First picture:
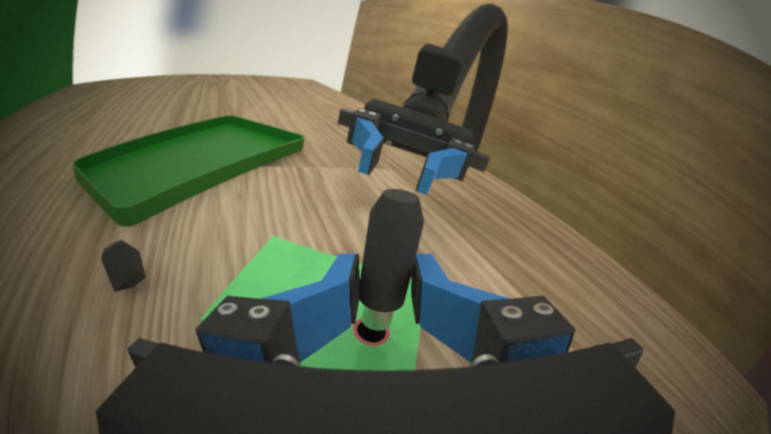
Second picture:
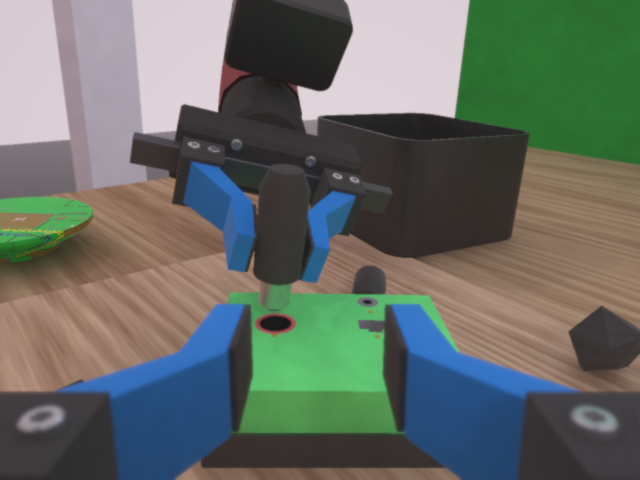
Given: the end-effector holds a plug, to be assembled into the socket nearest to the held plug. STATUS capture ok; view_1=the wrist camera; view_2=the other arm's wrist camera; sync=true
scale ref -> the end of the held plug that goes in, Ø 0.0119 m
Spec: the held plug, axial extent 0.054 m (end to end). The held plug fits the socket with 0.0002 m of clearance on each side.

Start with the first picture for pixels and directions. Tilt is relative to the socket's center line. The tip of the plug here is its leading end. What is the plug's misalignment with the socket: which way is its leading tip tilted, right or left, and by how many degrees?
Right, 5 degrees
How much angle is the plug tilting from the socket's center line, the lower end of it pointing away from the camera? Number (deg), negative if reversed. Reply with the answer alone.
-4
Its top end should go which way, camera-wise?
Toward the camera.
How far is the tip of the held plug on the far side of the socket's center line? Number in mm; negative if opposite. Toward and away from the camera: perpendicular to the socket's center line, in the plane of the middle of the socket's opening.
-1.2
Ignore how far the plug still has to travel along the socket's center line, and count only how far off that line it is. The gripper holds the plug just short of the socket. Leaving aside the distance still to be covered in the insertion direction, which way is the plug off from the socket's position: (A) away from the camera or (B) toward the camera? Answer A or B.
B
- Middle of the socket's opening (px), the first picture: (371, 330)
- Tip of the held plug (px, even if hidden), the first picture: (376, 322)
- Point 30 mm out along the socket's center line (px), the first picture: (387, 279)
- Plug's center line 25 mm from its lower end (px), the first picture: (386, 272)
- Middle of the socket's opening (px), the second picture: (275, 323)
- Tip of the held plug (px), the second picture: (273, 305)
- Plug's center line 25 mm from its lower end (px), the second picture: (279, 246)
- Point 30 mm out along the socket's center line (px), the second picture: (276, 251)
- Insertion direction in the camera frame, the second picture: [-0.04, 0.94, 0.35]
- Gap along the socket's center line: 7.2 mm
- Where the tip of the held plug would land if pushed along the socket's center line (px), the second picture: (273, 321)
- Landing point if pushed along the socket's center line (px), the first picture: (372, 333)
